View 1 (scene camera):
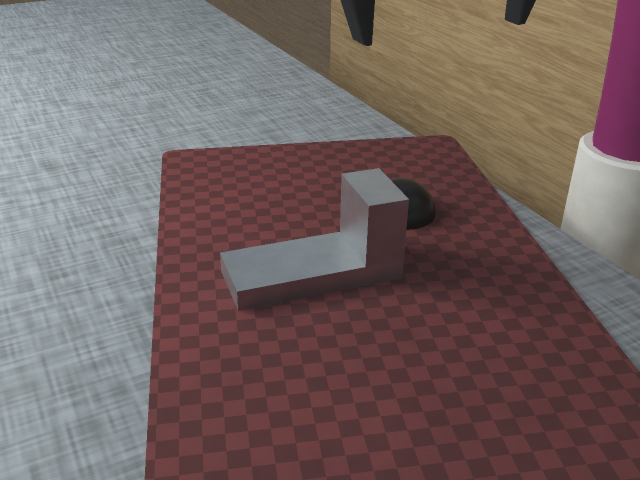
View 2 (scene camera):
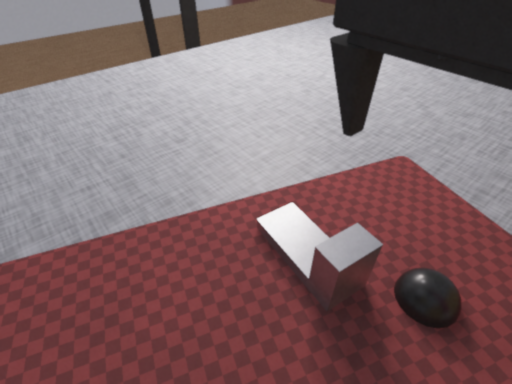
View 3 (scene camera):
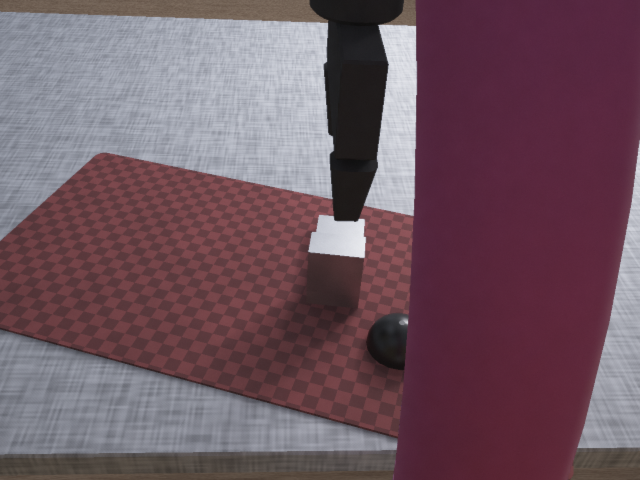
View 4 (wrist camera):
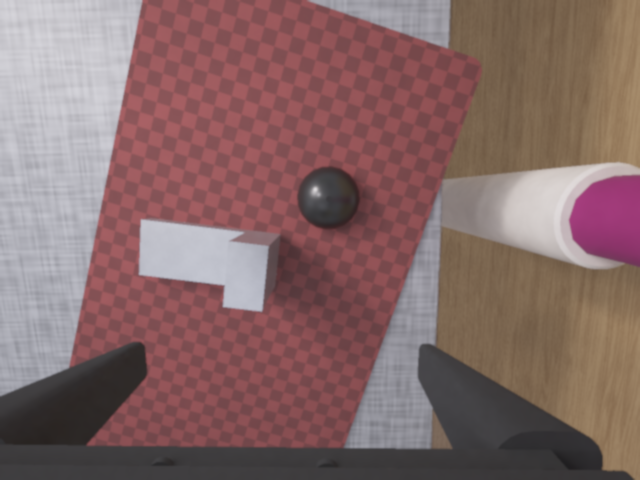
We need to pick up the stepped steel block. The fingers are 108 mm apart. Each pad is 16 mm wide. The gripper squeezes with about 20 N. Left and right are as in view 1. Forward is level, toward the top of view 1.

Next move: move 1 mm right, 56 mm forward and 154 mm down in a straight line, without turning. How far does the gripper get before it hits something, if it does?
About 109 mm
